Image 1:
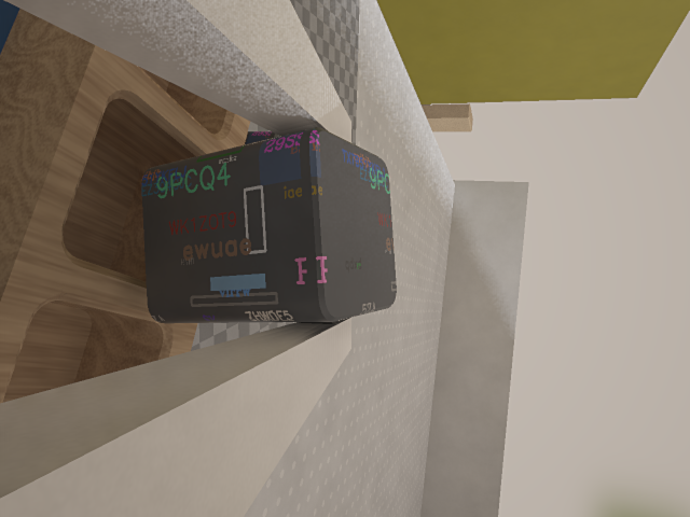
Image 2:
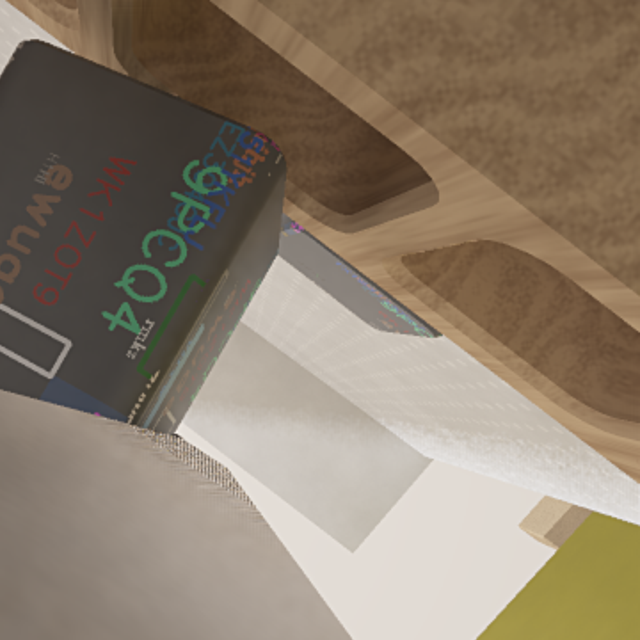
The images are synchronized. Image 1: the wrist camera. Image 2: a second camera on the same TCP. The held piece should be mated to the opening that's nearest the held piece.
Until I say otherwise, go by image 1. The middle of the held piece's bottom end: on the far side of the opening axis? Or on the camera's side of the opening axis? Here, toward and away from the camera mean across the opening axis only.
Far side
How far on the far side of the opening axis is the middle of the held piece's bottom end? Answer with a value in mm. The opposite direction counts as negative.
+12
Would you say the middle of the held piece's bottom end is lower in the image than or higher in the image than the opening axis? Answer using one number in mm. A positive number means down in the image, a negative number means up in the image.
+12
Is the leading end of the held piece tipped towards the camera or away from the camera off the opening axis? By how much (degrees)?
7° away
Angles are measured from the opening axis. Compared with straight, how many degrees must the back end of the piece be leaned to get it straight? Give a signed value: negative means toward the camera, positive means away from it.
+7°
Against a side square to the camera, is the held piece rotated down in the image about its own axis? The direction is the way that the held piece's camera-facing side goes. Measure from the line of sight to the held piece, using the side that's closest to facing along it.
No
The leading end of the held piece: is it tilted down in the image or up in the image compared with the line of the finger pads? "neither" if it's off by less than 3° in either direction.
Down
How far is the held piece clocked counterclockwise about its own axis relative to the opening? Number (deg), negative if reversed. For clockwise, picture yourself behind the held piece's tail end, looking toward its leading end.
+17
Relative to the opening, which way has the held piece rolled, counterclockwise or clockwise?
Counterclockwise
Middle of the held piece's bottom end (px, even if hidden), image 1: (202, 246)
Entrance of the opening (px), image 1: (153, 202)
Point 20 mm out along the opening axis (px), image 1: (213, 205)
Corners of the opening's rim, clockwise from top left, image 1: (118, 88), (215, 168), (181, 293), (61, 251)
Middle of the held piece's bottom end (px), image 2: (162, 157)
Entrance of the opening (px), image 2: (250, 117)
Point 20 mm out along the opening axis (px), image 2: (159, 240)
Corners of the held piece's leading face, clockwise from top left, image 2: (18, 30), (285, 141), (274, 256), (81, 167)
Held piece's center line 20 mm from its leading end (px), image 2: (98, 268)
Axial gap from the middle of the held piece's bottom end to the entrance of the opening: 8 mm
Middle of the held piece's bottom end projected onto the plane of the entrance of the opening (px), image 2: (195, 111)
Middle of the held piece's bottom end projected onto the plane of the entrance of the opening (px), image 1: (179, 244)
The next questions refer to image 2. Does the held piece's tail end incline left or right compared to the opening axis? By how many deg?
6° right
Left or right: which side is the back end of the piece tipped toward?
Right
